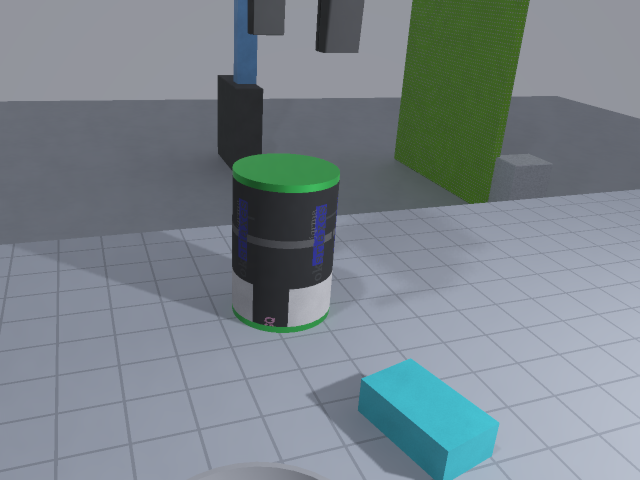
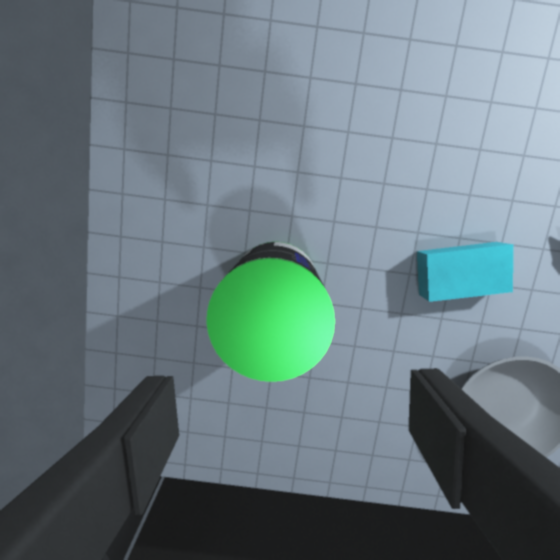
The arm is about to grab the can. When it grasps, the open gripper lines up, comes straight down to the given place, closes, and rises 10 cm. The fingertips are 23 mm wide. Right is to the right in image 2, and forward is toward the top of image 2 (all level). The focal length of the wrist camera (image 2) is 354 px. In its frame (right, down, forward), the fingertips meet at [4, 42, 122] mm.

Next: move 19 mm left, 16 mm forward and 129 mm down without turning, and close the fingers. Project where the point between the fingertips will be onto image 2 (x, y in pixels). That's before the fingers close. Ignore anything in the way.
[260, 282]

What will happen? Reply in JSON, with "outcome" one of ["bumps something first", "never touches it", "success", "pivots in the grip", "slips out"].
{"outcome": "bumps something first"}
